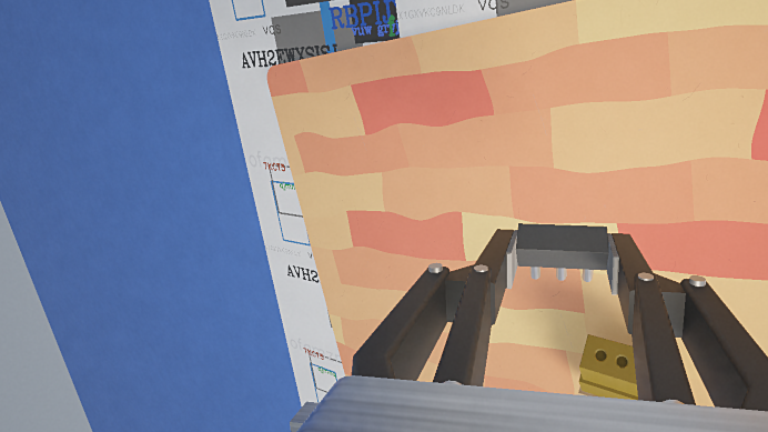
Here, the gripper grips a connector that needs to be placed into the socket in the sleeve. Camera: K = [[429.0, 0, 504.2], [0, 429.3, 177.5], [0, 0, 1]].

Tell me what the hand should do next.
Tilt the connector's tail end 9° left and 3° to the far side, pivoting on its leading end. Twist it 15° clockwise, as seen from its tail end. Move the connector 21.2 mm right and 13.1 mm to the near side. Then push it straight in.

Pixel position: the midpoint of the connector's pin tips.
[561, 276]

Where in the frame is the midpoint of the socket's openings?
[621, 361]

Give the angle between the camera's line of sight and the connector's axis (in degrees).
28

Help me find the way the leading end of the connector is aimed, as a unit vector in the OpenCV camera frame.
[0.09, 0.65, 0.75]

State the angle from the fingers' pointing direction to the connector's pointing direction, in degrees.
52

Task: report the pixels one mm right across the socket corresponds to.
1.8

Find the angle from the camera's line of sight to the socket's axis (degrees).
20

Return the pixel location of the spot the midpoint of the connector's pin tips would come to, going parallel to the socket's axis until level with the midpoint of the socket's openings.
[580, 344]

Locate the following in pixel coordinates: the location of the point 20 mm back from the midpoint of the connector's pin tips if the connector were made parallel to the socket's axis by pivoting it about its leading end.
[554, 252]
